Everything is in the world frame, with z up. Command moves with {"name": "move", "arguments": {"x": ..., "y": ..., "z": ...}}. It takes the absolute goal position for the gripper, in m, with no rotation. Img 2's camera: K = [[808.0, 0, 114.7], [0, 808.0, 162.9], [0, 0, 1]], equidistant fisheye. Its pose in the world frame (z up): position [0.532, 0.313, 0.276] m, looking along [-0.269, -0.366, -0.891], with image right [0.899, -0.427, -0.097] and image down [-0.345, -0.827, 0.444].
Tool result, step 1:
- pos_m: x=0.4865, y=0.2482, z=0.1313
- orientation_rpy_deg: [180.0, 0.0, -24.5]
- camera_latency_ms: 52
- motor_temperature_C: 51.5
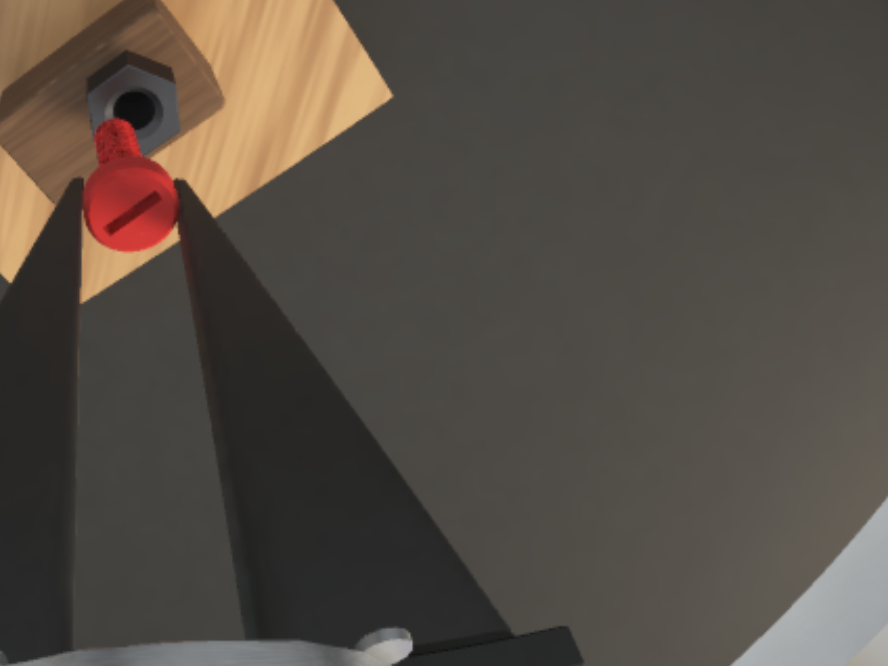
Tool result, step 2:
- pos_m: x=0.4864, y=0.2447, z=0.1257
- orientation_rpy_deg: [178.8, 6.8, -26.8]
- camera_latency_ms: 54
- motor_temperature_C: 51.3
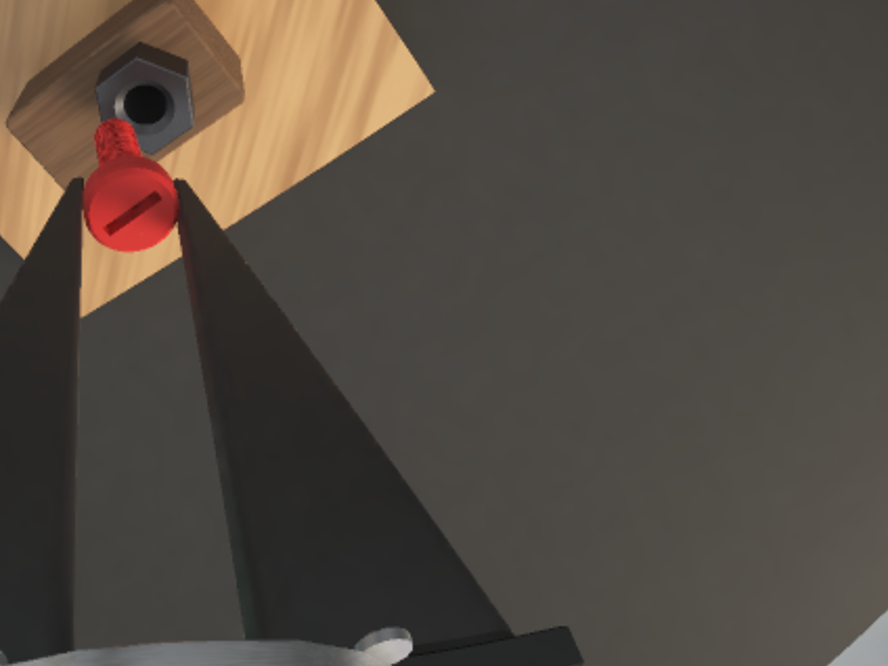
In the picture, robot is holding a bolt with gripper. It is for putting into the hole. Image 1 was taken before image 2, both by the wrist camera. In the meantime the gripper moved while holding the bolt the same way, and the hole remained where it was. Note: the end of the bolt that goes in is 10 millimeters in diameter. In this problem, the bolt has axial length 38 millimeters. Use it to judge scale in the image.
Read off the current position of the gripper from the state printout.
x=0.4864, y=0.2447, z=0.1257
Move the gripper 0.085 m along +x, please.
{"name": "move", "arguments": {"x": 0.5714, "y": 0.2447, "z": 0.1257}}
